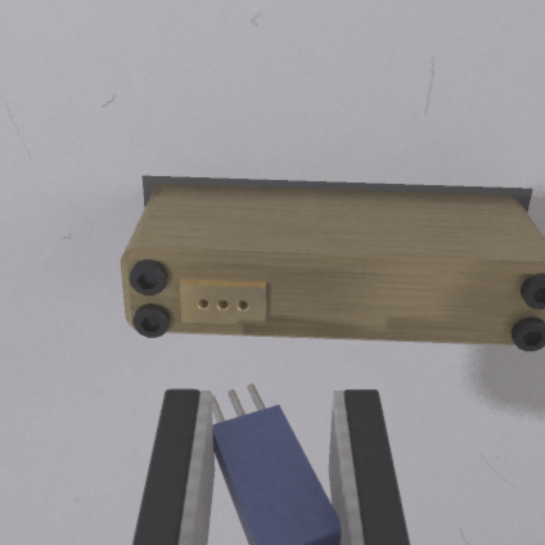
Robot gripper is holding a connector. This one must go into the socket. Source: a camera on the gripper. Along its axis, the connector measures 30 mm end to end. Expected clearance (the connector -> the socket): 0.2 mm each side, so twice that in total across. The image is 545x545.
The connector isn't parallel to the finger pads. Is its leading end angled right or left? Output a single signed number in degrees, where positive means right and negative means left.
-22
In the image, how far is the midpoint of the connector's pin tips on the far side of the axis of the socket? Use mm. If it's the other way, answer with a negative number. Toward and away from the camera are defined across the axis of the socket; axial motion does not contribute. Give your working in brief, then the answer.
Leading end at (231, 392), socket at (223, 305)
Gap along the axis ≈ 9.6 mm
Pushed straight in, it lands at (236, 354)
Its miss has a component of 47.2 px away from the camera
Scale that way ≈ 4.5 px/mm
Offset = 47.2 / 4.5 = 10.5 mm
So: 10.5
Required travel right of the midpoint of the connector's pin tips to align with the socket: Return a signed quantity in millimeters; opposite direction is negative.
-3.6
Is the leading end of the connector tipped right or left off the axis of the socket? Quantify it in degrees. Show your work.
Leading end at (231, 392)
20 mm back along its center line: (275, 490)
If it were straight, that would be at (217, 494)
The difference has a component of 56.8 px right
At about 7.03 px/mm, that's 56.8 / 7.03 = 8.1 mm
Its rear end leans asin(8.1 / 20) = 24° that way, so its leading end points left
So: 24° left
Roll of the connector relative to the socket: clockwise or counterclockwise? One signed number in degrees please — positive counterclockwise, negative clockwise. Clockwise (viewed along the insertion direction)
1
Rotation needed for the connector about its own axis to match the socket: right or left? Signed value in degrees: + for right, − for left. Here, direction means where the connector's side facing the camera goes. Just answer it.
1
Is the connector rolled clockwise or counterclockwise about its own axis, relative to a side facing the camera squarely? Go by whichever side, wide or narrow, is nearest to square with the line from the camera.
Clockwise
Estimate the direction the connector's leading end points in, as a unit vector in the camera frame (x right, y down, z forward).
[-0.38, -0.44, 0.82]
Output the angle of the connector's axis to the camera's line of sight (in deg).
48
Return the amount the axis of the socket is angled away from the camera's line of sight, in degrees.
36
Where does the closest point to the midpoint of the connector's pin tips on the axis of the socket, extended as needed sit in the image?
(216, 340)
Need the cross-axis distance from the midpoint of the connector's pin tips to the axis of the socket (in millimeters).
11.1
